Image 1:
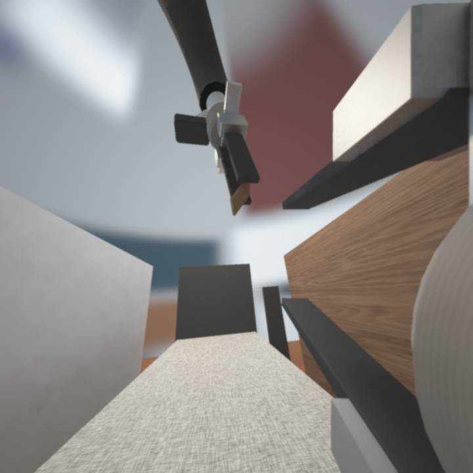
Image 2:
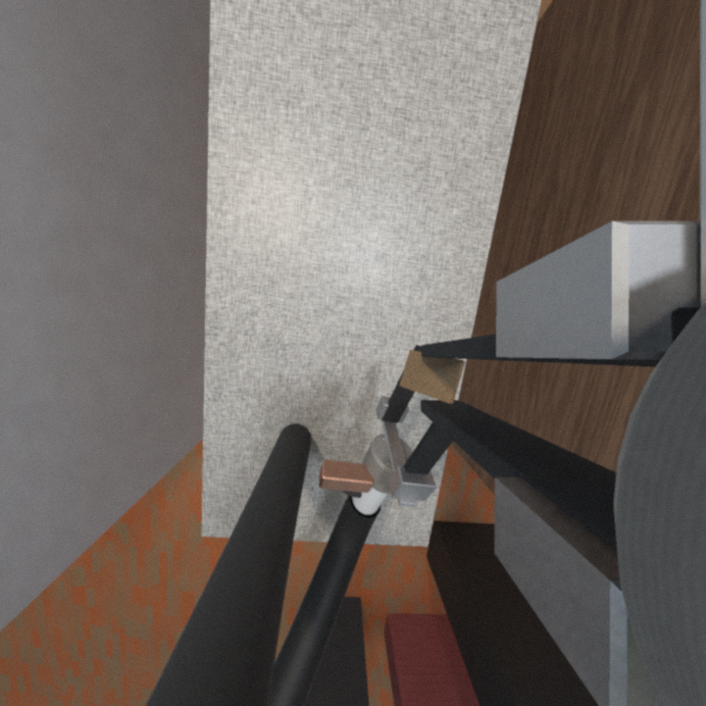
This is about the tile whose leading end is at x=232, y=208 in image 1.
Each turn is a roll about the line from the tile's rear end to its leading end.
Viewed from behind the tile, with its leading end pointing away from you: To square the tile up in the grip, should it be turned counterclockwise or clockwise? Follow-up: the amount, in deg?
12.7° counterclockwise
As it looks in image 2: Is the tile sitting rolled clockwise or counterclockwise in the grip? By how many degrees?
12.7° clockwise
